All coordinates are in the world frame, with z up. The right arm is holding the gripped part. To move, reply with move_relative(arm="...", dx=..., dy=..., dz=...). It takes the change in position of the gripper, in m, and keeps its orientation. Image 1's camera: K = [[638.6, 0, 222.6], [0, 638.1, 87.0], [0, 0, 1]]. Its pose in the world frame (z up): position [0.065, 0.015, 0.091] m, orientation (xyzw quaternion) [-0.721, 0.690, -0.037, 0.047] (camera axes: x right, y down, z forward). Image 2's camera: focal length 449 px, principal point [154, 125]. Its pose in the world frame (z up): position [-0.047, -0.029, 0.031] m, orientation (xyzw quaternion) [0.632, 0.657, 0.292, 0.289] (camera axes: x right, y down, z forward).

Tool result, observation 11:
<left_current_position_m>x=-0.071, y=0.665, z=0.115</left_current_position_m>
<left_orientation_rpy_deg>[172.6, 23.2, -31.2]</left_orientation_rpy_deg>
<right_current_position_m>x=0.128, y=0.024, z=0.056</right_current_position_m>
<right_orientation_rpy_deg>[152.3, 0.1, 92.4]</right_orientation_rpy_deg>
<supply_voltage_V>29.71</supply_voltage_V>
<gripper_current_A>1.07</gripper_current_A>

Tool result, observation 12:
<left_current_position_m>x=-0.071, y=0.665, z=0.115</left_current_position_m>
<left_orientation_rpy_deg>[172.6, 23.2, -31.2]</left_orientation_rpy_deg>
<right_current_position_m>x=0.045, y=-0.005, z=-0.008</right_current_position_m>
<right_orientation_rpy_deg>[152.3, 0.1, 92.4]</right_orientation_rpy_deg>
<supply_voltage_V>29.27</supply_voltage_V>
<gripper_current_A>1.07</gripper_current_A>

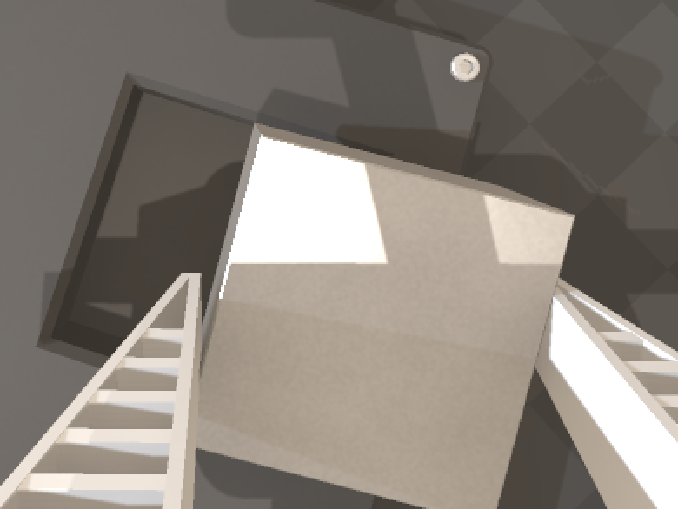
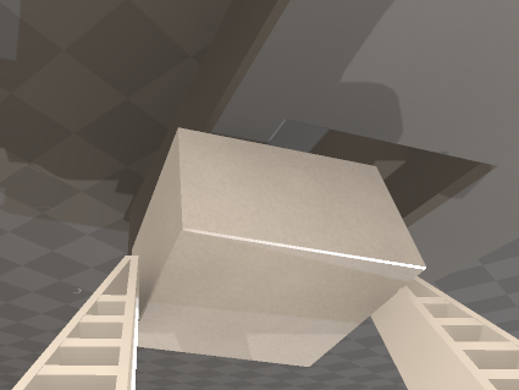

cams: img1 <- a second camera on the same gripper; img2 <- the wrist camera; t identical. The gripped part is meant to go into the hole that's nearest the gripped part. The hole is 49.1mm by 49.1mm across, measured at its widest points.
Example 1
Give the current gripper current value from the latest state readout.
1.07 A
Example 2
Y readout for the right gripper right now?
-0.005
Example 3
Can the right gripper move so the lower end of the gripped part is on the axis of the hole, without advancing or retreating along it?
move_relative(arm="right", dx=0.003, dy=0.023, dz=0.000)
